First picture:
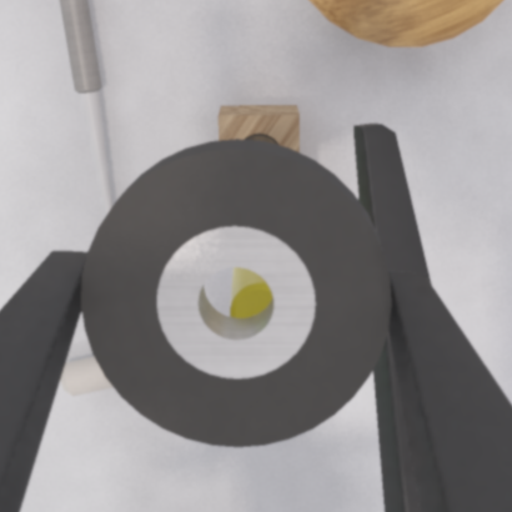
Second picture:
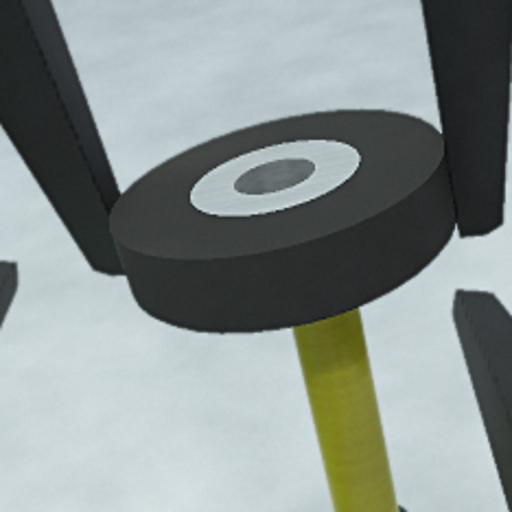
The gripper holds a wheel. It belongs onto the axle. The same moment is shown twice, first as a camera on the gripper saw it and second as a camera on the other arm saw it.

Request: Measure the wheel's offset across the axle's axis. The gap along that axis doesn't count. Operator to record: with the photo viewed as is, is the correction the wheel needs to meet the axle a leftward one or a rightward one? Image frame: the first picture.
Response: Rightward
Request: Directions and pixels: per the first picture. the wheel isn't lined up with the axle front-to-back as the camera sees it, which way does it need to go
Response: back, away from the camera
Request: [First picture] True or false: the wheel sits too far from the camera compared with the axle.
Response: False
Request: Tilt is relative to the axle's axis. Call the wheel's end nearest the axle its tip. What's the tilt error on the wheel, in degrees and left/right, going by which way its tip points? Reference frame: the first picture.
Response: 2.0° right
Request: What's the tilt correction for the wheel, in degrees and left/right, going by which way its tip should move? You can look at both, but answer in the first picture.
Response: 2.0° left
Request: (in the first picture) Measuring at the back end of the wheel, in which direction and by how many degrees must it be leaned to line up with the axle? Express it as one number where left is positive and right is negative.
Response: -2.0°
